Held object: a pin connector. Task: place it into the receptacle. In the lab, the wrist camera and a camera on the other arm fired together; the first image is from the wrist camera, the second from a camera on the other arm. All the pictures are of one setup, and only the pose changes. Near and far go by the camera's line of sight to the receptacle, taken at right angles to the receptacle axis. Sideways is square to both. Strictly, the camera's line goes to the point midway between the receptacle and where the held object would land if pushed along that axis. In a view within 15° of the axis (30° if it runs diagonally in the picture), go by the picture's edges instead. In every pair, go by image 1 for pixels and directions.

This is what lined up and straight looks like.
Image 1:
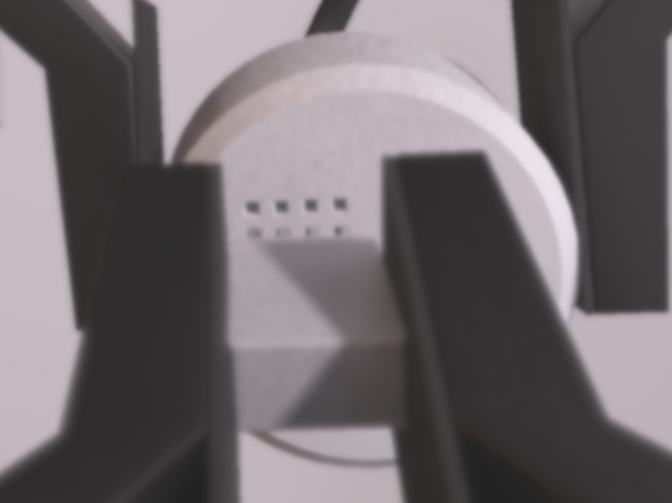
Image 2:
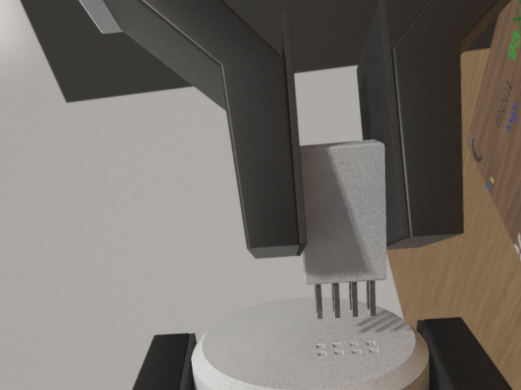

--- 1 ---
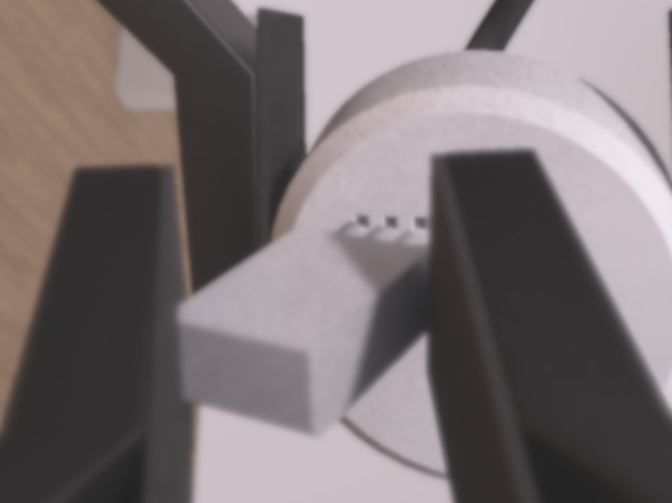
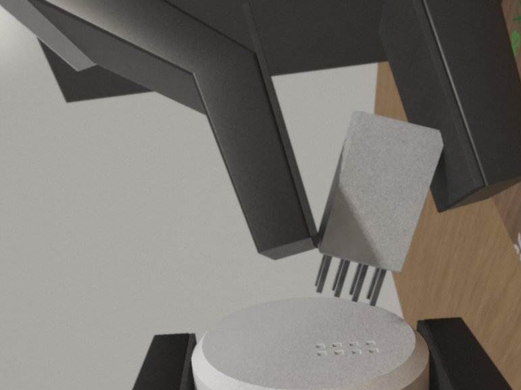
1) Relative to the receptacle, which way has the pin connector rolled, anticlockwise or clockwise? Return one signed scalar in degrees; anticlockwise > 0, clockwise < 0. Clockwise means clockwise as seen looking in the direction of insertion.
-0.4
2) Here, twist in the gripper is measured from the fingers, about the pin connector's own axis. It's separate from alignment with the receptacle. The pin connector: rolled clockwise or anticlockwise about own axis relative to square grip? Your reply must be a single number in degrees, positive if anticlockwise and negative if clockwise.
0.1
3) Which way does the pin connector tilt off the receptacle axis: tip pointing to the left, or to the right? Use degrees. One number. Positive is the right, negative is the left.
17.7

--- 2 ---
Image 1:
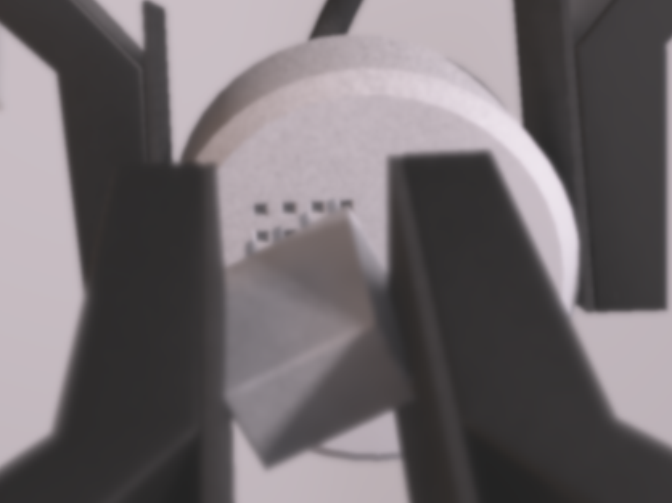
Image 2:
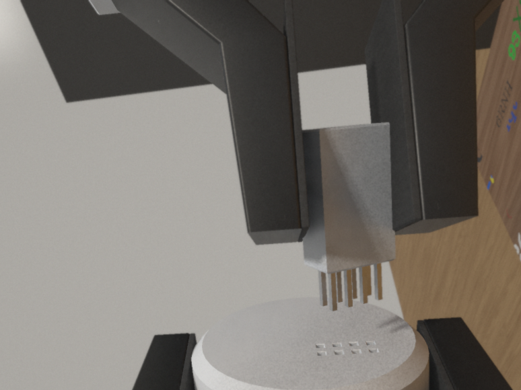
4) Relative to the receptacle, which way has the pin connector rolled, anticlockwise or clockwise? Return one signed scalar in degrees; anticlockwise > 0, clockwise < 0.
26.3
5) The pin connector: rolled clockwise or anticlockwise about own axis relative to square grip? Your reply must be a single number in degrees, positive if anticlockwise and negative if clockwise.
26.3

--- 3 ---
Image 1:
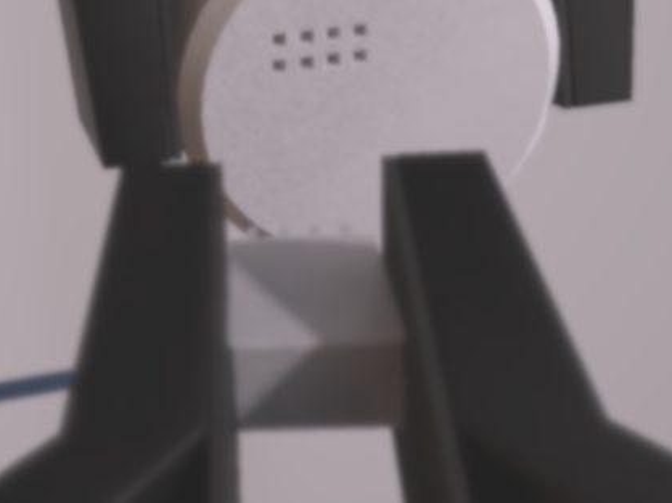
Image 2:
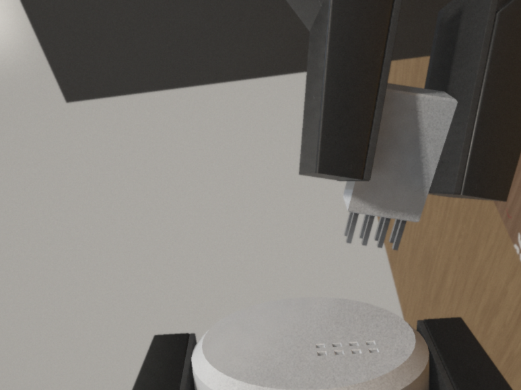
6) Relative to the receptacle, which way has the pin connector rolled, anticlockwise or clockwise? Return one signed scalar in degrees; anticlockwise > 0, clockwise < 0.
0.3
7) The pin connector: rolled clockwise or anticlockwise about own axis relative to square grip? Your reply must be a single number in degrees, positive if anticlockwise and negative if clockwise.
0.0
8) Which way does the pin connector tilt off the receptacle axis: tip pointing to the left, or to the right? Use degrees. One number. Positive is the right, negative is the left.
6.2
